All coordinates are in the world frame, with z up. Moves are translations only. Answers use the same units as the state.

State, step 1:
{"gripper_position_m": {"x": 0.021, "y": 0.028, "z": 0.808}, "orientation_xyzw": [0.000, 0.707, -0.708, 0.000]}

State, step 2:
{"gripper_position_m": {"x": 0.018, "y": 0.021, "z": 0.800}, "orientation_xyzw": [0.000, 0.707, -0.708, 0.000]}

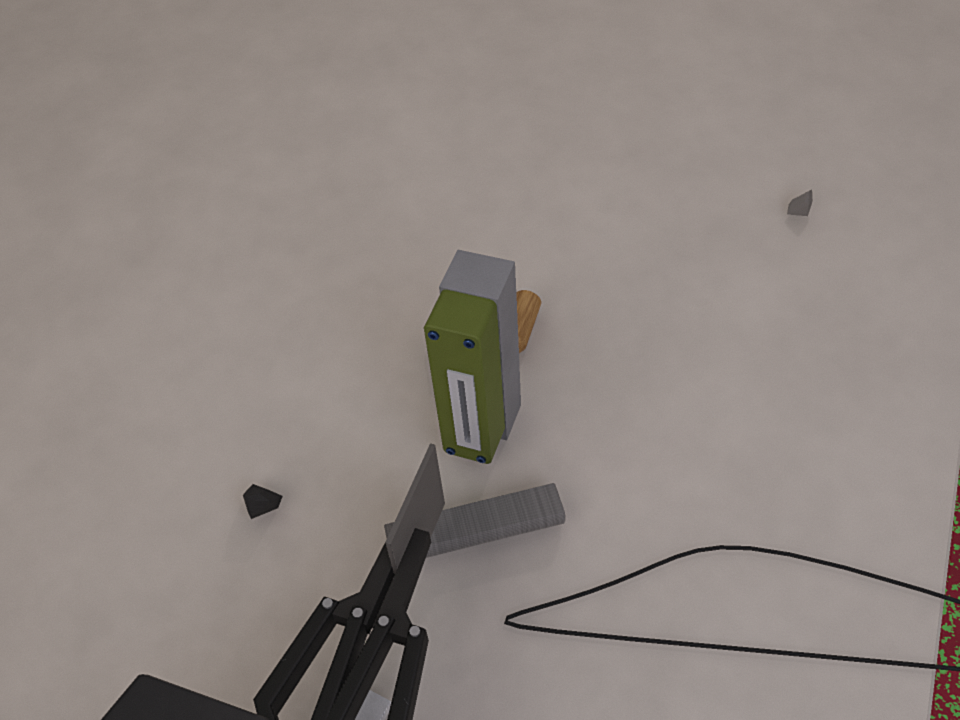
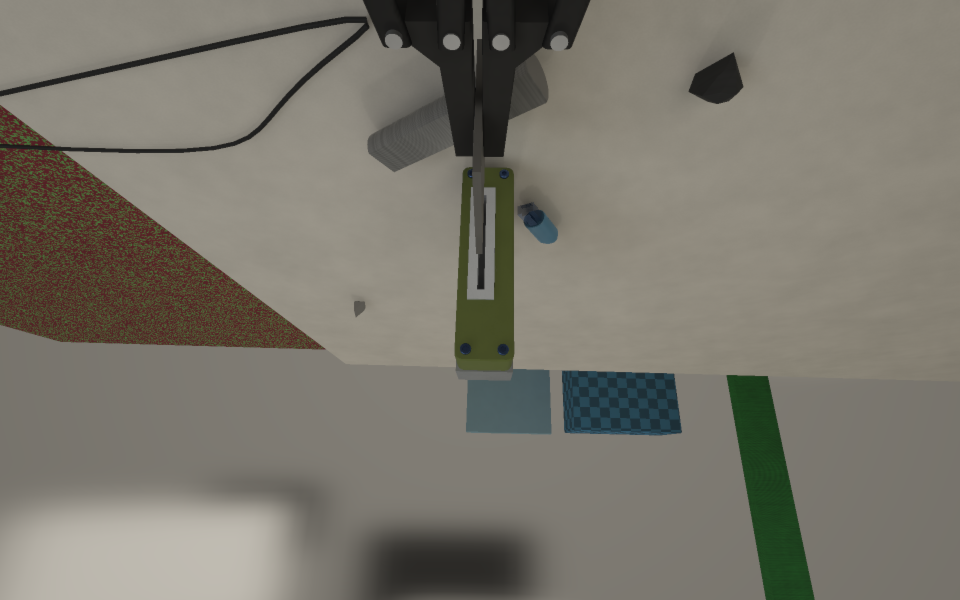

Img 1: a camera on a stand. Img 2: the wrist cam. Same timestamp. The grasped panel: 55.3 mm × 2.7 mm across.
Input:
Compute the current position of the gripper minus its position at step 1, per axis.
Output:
{"x": -0.003, "y": -0.007, "z": -0.008}
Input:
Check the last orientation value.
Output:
[0.000, 0.707, -0.708, 0.000]
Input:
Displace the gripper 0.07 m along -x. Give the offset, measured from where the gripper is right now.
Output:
{"x": -0.070, "y": 0.000, "z": 0.000}
